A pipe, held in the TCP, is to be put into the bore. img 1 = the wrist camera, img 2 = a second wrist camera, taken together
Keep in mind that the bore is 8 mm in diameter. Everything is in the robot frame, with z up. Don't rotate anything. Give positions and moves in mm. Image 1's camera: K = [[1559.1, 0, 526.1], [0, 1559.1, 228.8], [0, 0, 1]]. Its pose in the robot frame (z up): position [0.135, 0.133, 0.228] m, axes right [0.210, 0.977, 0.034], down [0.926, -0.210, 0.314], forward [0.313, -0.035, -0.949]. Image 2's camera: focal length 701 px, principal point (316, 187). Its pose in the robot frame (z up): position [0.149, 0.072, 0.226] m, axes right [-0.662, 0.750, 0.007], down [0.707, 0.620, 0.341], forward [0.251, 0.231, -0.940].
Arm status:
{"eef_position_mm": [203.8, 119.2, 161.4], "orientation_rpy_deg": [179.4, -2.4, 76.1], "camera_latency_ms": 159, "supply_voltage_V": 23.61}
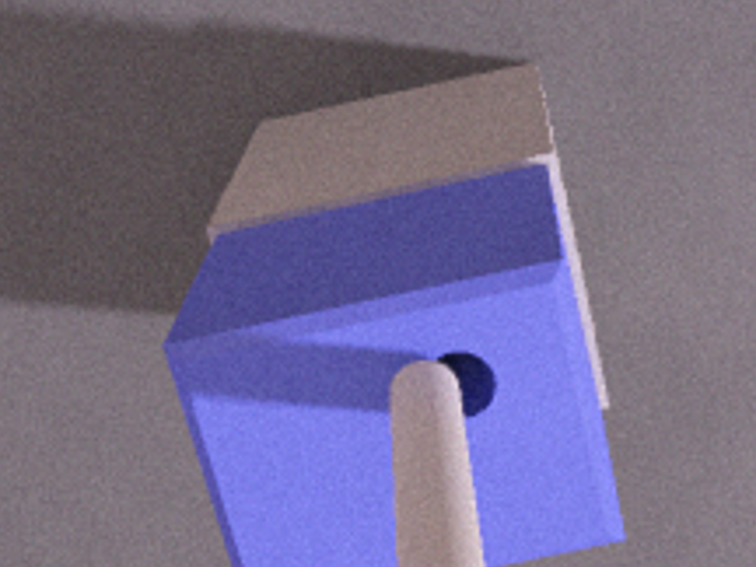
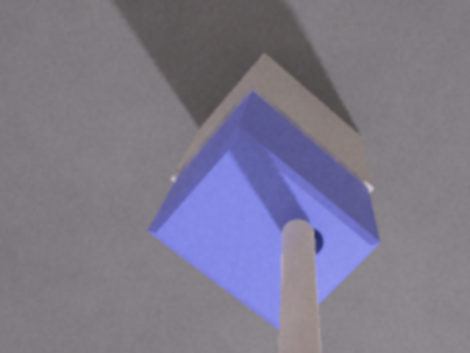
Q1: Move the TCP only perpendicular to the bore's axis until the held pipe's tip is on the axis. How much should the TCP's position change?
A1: [0.9, 3.6, 0.0]
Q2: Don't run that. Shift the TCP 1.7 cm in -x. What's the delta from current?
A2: [-17.0, 0.0, 0.0]
